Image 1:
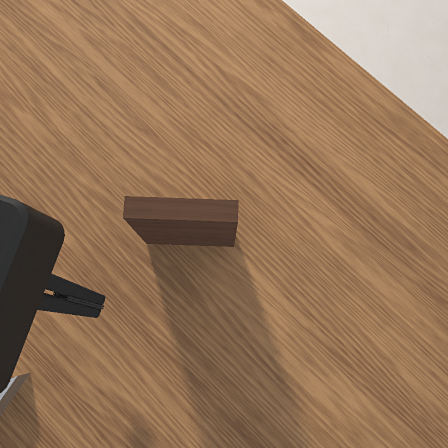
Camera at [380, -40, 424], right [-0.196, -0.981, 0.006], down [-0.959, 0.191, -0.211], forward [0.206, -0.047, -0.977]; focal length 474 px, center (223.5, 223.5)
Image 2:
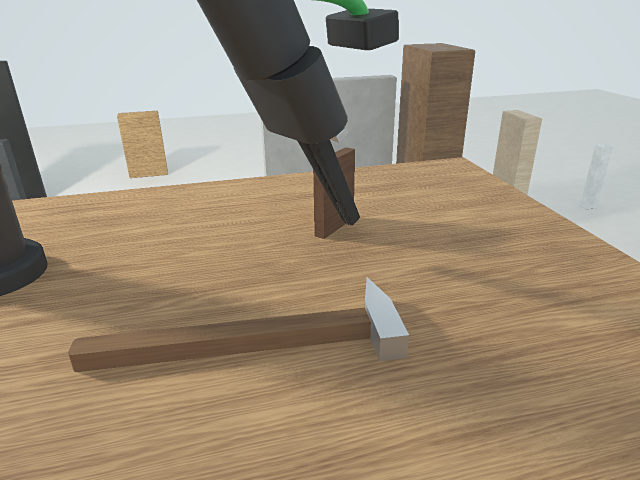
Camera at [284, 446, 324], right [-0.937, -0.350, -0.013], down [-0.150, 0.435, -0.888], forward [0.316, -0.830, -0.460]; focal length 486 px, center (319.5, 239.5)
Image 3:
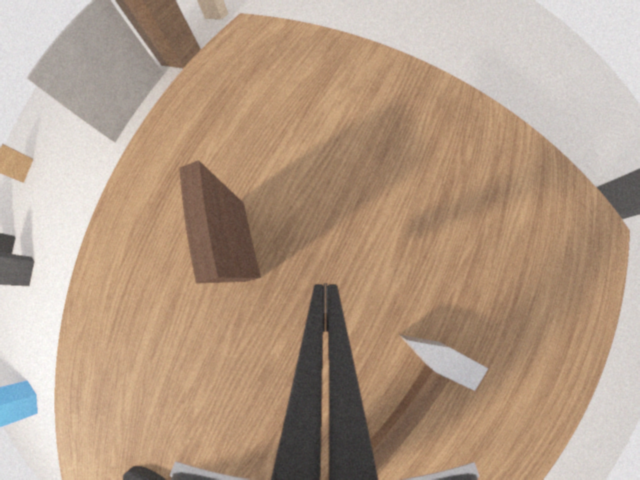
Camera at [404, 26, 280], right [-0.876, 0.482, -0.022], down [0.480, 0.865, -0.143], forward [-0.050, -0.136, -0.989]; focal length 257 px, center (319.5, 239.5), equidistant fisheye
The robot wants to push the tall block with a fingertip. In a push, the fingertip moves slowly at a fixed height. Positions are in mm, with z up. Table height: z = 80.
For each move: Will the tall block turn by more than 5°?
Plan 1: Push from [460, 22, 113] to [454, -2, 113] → No.
